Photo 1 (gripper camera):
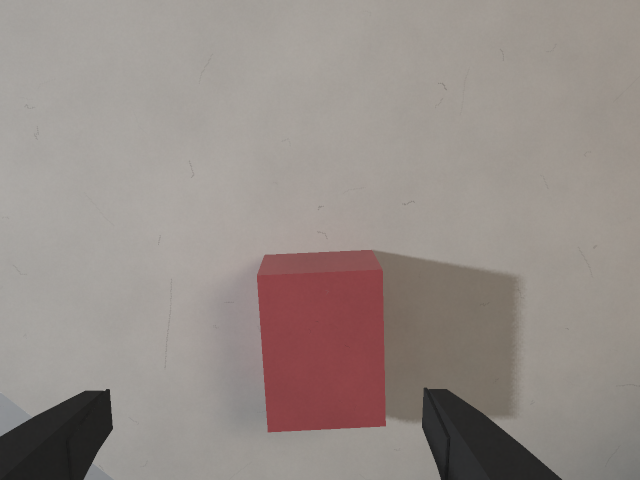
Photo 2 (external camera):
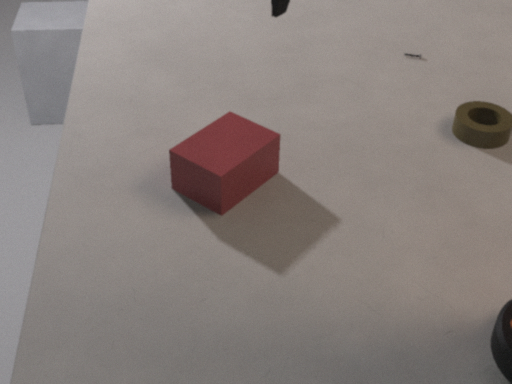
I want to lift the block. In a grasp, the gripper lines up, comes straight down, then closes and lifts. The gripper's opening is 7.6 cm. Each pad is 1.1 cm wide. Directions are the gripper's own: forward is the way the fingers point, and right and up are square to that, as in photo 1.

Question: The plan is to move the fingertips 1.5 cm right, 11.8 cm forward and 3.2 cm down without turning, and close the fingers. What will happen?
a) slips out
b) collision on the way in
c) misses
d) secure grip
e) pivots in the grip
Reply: d

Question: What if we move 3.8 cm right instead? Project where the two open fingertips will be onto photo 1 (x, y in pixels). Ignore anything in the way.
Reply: (266, 408) and (573, 406)

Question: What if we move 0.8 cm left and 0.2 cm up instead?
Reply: (78, 402) and (390, 400)
